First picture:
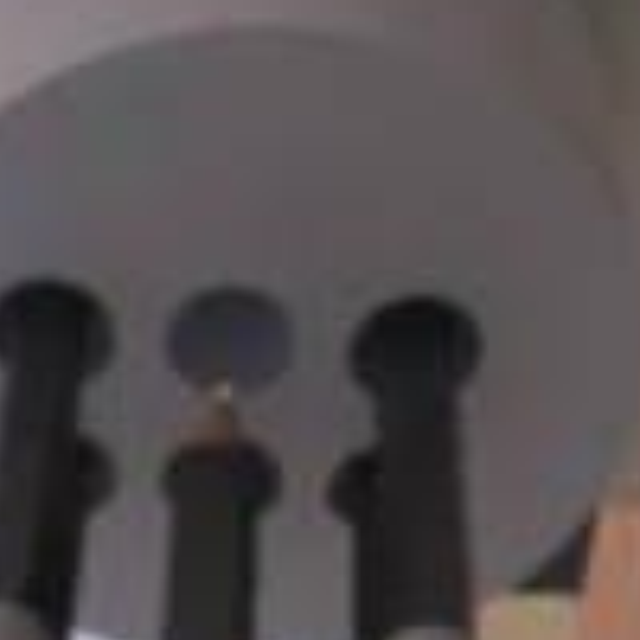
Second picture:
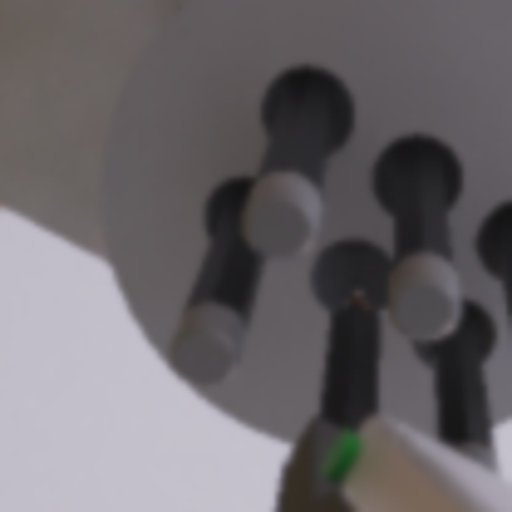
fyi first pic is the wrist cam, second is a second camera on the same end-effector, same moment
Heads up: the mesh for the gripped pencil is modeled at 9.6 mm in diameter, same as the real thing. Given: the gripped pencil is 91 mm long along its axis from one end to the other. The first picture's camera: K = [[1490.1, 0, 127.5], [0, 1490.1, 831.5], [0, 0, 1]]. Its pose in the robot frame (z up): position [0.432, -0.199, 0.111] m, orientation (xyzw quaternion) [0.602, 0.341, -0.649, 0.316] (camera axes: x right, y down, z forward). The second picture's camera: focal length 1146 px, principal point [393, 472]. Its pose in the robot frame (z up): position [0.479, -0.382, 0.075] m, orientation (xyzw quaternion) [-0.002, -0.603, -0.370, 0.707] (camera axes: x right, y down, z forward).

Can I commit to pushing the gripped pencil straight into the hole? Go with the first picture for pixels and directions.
Yes. It's lined up and straight, so guide it straight in.
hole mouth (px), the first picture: [231, 344]
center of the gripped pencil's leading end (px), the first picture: [222, 387]
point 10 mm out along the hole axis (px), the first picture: [228, 400]
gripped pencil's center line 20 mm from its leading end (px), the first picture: [215, 507]
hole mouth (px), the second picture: [354, 280]
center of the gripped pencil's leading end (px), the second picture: [358, 295]
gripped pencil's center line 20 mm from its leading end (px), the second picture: [354, 344]
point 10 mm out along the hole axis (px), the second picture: [352, 302]
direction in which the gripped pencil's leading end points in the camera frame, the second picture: [0.00, -0.53, 0.85]
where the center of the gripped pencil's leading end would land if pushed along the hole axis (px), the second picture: [359, 279]
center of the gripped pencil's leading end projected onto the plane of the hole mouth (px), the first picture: [225, 348]
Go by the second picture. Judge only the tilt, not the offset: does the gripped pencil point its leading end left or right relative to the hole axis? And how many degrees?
0.1° right
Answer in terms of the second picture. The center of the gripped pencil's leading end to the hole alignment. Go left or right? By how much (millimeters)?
0.9 mm left
